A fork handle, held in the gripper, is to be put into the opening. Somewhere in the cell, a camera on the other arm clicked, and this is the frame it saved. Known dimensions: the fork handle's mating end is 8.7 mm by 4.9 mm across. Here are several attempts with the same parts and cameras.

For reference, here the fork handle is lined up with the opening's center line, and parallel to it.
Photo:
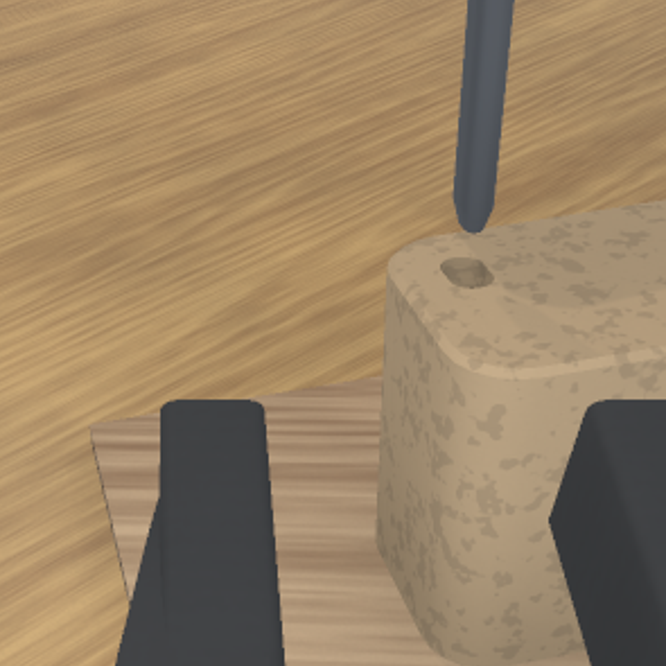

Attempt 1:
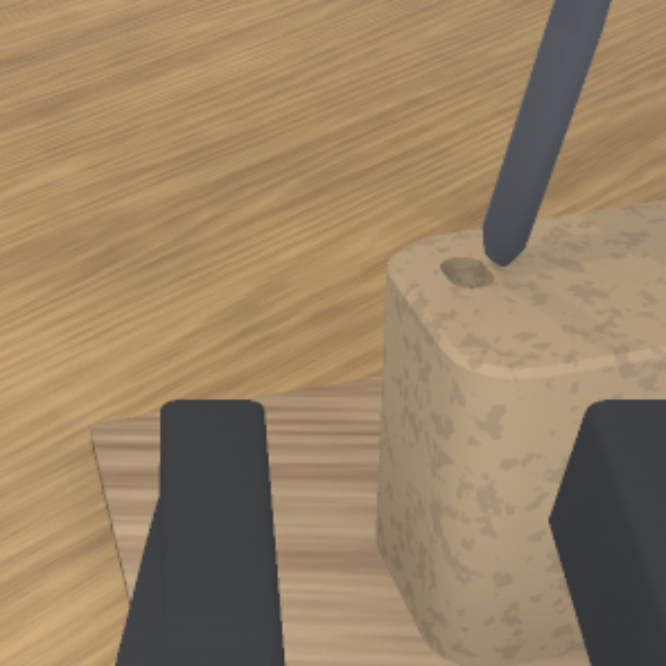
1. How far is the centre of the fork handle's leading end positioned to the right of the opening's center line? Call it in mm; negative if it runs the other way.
4.6
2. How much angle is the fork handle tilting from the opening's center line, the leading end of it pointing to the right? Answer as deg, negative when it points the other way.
-10.7
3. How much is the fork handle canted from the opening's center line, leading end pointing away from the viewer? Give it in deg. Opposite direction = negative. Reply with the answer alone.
6.7
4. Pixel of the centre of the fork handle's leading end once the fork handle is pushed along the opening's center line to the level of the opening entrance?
(495, 267)

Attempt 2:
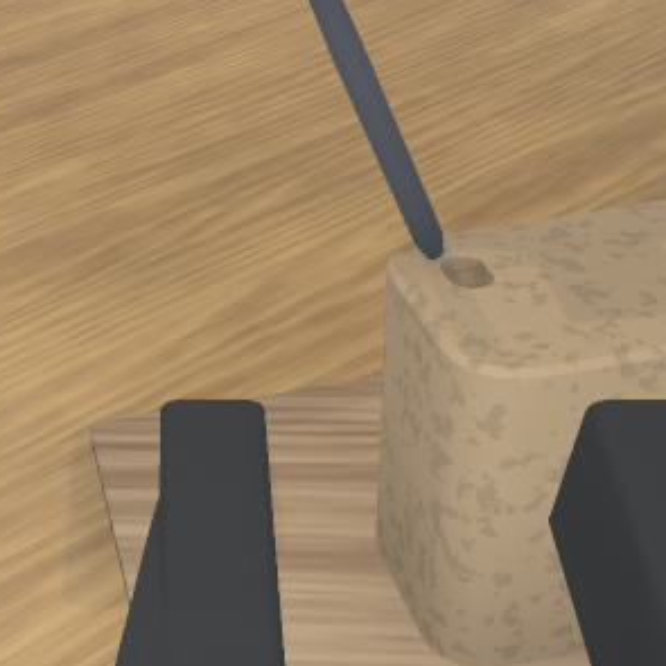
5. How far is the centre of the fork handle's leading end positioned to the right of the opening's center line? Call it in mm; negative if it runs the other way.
-5.6
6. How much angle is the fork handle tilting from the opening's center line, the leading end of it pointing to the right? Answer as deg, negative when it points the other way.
22.2
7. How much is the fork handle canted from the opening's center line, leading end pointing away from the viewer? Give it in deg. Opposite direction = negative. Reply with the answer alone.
10.0
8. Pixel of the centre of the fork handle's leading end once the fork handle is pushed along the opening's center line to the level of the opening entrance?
(433, 254)

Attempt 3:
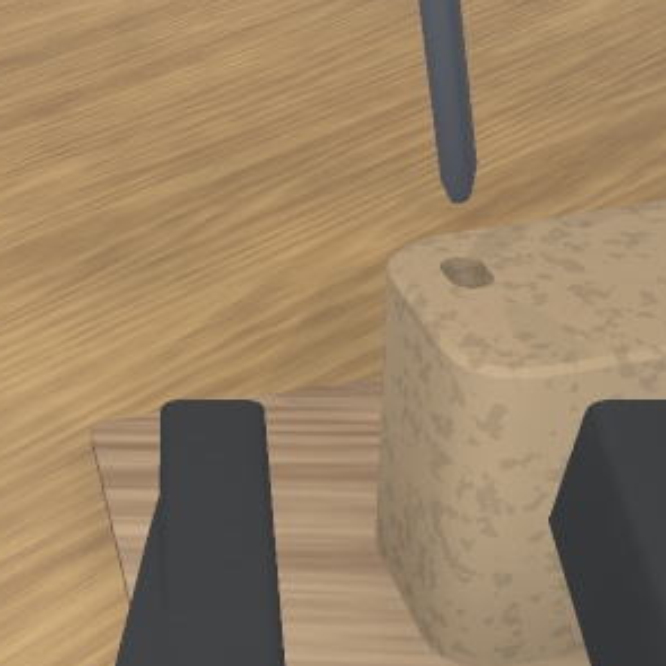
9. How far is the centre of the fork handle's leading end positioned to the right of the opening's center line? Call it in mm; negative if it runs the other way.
-1.8
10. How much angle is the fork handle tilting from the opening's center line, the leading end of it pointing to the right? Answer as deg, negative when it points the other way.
10.2
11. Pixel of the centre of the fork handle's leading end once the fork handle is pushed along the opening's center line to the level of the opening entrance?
(455, 264)

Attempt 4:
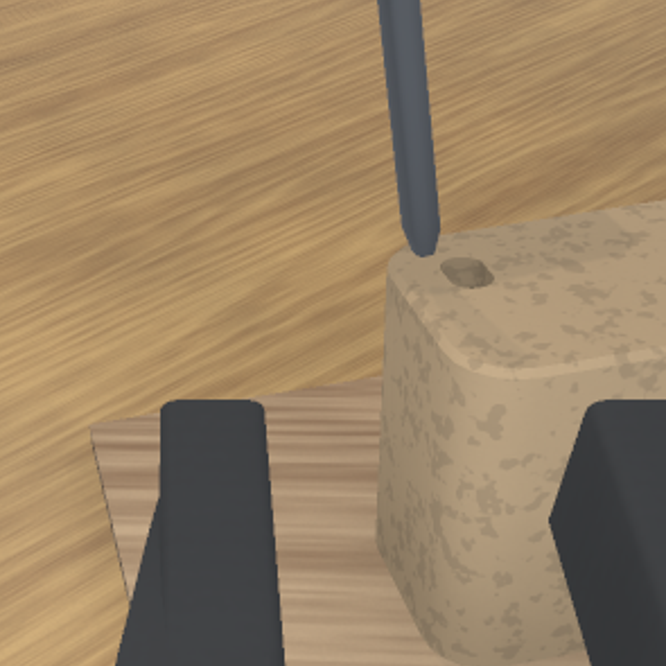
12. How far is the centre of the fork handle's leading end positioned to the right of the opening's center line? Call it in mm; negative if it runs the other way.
-7.2
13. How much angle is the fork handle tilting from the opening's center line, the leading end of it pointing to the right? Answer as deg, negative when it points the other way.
8.8
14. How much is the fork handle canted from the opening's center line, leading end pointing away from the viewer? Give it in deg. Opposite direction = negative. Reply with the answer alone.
-6.1
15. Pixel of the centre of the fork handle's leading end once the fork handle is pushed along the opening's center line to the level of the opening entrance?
(421, 277)

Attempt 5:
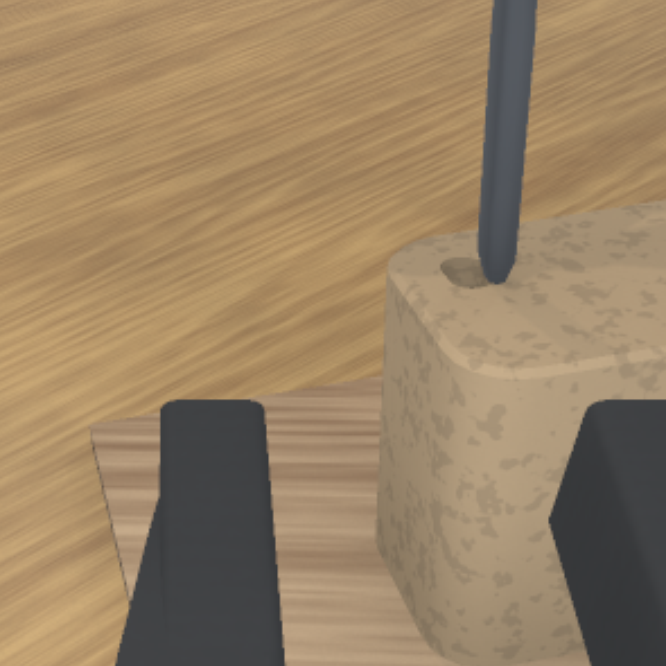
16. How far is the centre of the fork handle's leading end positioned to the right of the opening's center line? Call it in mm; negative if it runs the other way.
4.4
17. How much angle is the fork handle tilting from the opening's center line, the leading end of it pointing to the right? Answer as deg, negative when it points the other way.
1.5
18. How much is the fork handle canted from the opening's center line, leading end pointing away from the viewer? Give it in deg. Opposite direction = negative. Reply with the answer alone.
1.2
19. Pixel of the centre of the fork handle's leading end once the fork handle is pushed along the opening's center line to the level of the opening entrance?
(494, 277)

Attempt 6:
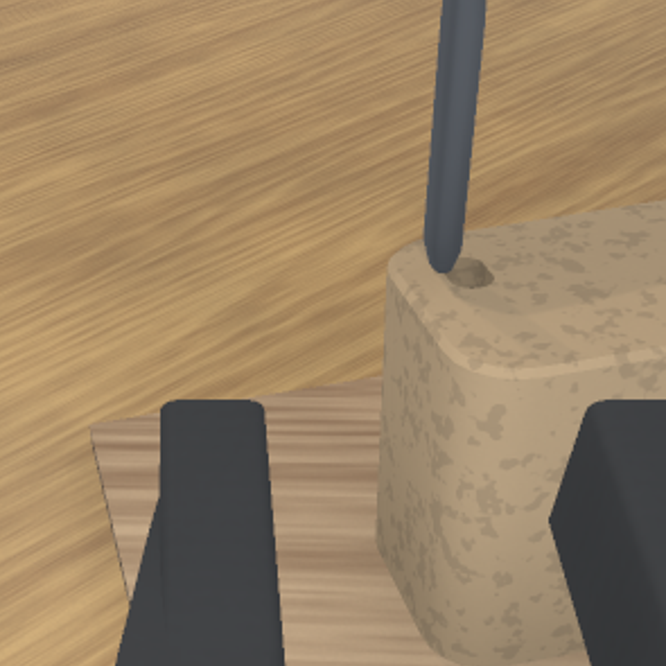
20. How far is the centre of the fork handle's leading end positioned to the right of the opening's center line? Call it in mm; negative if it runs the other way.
-4.3
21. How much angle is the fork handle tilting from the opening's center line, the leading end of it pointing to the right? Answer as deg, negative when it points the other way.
-1.0
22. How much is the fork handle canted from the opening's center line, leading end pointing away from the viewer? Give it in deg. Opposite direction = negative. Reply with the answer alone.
0.9
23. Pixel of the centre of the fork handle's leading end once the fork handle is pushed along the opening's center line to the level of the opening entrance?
(440, 266)

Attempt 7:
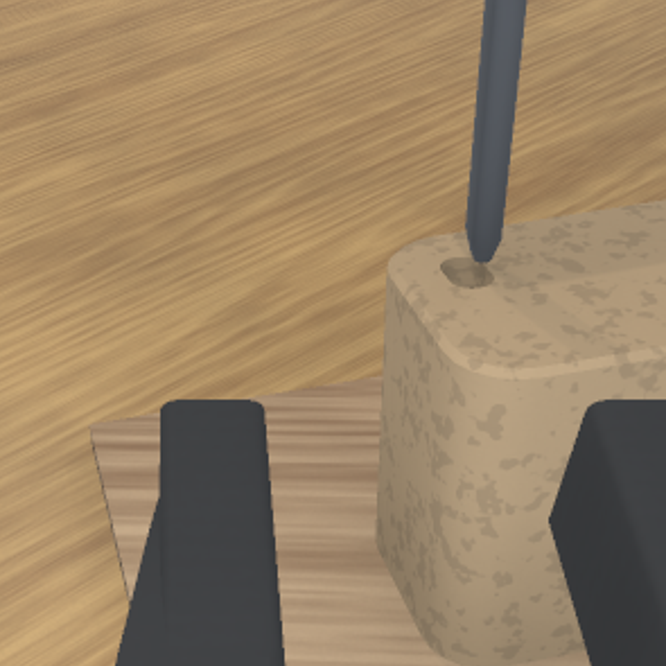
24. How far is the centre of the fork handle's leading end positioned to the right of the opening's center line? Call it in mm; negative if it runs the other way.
2.0
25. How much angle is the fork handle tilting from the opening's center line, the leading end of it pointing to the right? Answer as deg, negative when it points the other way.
0.0
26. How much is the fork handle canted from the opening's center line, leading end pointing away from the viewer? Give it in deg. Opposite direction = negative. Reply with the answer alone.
0.0
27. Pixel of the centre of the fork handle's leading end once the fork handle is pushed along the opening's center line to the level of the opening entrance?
(480, 265)
